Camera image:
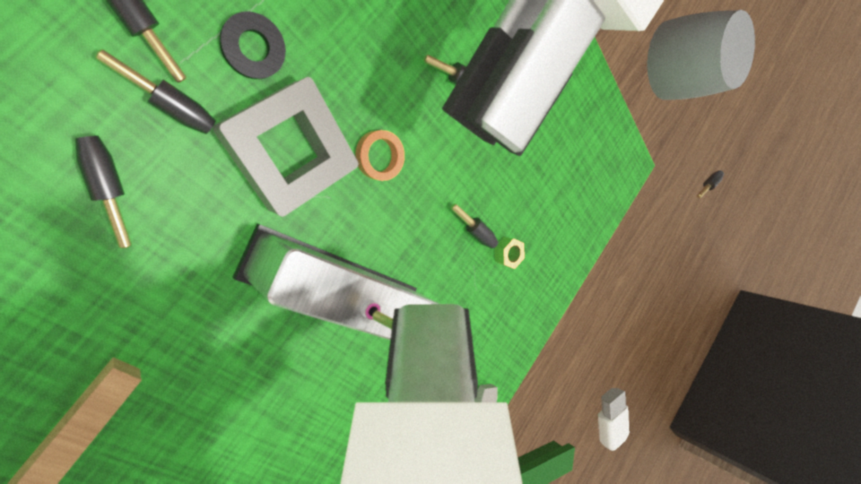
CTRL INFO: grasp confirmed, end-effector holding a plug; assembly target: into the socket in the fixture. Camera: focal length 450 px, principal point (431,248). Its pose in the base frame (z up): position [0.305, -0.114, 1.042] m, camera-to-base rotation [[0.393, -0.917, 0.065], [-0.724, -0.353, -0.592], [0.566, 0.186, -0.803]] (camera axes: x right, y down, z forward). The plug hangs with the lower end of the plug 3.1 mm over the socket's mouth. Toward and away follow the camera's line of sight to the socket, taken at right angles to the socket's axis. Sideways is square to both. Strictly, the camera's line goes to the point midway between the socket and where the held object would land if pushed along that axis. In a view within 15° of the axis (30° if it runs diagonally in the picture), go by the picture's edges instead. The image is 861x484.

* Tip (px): (375,315)
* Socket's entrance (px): (373,311)
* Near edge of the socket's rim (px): (369,308)
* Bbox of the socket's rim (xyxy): [368, 305, 378, 316]
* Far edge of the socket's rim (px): (377,313)
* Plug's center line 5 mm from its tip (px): (384,320)
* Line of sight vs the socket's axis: 33.3°
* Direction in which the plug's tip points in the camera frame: [-0.79, -0.30, 0.54]
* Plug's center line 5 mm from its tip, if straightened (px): (381,319)
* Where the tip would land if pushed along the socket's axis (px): (371,312)
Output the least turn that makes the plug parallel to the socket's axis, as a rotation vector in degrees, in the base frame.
[-21, 0, 0]
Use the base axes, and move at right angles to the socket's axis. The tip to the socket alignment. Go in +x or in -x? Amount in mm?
1 mm +x
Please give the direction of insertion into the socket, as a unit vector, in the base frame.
[0.00, 0.00, -1.00]
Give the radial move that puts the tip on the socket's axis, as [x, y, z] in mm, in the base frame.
[0.7, -0.5, 0.0]
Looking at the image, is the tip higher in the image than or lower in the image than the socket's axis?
Lower
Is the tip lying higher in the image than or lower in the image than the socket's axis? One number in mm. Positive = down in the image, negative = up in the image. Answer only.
1
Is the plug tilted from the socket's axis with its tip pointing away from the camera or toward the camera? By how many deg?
20.1° toward
